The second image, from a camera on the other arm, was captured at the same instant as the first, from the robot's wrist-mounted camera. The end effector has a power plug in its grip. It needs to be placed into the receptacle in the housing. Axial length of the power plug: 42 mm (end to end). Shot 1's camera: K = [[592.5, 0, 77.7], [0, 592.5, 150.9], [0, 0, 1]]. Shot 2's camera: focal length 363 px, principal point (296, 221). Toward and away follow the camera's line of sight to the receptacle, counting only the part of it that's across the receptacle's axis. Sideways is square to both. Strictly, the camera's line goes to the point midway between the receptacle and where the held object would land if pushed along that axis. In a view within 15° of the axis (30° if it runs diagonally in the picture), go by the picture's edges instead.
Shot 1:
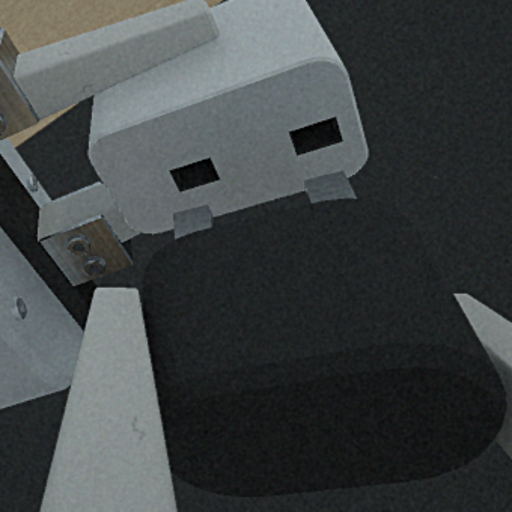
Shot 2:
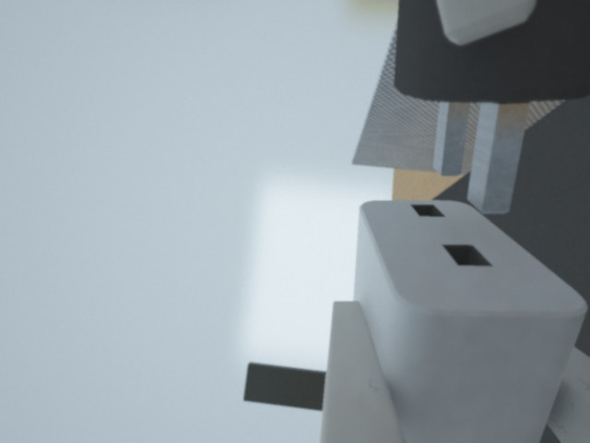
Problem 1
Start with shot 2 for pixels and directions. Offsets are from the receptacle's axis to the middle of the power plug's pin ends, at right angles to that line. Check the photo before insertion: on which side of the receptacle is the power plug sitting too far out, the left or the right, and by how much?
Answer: The right, 2.2 mm

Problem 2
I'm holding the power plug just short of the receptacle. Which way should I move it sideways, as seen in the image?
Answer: Left.

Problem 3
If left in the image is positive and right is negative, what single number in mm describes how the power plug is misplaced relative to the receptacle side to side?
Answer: -2.2 mm

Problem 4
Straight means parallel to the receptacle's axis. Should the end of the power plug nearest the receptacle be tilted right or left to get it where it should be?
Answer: left
